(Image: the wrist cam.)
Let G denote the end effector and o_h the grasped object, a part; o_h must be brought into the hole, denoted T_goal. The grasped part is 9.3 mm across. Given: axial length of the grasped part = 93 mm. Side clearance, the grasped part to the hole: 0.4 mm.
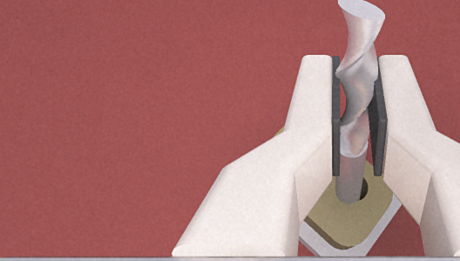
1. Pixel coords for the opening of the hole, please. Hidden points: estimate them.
(355, 187)

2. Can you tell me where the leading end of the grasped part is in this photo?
(348, 192)

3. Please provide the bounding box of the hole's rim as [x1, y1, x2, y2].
[341, 173, 368, 201]

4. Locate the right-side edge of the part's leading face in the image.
(358, 191)

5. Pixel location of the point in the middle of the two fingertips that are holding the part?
(354, 83)

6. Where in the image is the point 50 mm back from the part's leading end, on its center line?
(352, 127)

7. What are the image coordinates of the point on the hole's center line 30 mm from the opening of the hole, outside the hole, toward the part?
(367, 168)

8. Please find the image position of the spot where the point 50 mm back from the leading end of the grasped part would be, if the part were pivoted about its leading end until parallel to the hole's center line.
(369, 156)

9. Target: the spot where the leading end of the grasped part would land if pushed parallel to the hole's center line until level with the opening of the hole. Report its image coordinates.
(347, 192)

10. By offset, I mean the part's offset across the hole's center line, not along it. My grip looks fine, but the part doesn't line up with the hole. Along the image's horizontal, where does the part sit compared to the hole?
To the left of it.

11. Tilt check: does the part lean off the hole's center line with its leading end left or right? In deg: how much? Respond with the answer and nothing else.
right, 5°

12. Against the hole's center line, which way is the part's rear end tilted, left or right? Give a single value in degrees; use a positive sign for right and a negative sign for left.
-5

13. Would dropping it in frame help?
No

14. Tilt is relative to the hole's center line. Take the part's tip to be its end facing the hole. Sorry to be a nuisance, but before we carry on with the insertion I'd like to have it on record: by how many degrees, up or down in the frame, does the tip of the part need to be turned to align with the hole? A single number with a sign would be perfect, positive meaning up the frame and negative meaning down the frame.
+9°

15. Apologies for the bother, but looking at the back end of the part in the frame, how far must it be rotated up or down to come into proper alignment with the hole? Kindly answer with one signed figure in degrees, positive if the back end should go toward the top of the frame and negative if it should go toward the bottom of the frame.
-9°

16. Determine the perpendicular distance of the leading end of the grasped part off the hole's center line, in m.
0.0035 m
